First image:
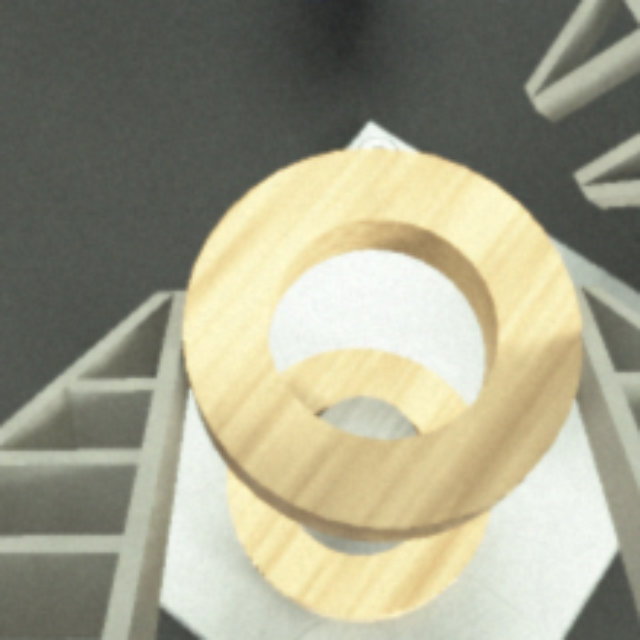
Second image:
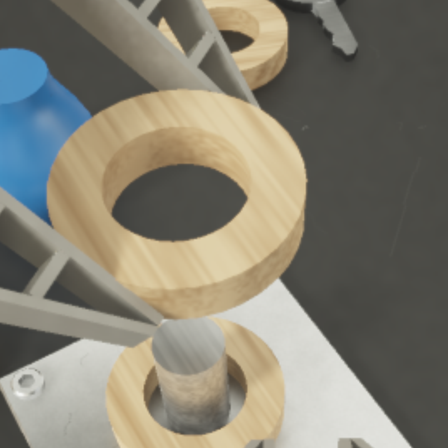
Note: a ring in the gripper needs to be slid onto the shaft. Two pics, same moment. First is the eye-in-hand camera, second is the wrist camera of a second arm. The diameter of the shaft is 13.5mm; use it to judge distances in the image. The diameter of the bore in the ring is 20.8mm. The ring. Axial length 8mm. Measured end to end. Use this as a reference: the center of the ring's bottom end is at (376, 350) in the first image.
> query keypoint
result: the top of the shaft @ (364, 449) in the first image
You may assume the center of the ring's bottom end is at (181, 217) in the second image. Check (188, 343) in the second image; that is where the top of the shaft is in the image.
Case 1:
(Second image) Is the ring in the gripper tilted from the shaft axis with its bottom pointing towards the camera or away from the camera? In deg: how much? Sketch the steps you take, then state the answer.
Bottom at (181, 217)
10 mm back along its center line: (174, 169)
If it were straight, that would be at (174, 166)
The difference has a component of 2.4 px towards the camera
At about 5.31 px/mm, that's 2.4 / 5.31 = 0.5 mm
Its tail end leans asin(0.5 / 10) = 3° that way, so its bottom points away from the camera
Answer: 3° away

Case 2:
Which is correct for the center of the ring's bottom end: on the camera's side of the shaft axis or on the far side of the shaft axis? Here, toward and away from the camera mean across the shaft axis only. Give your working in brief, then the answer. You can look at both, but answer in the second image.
The second image: bottom at (181, 217), shaft at (188, 343)
The first image: bottom at (376, 350), shaft at (364, 449)
Let g be the gap along the axis, d the offset away from the second image's camera, and s the offset to the right in the second image
s ≈ 1.9 mm
In the second image it looks 18.4 mm out along the axis: 0.56 g + 0.83 d - 0.01 s = 18.4
In the first image it looks 9.3 mm out along the axis: 0.21 g - 0.66 d + 0.72 s = 9.3
Solving: g = 34.5 mm, d = -1.1 mm
Answer: camera's side
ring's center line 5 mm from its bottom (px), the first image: (380, 333)
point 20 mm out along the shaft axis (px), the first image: (371, 409)
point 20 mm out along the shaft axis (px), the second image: (177, 275)
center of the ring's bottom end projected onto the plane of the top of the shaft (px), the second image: (199, 346)
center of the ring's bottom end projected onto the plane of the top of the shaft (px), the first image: (362, 432)
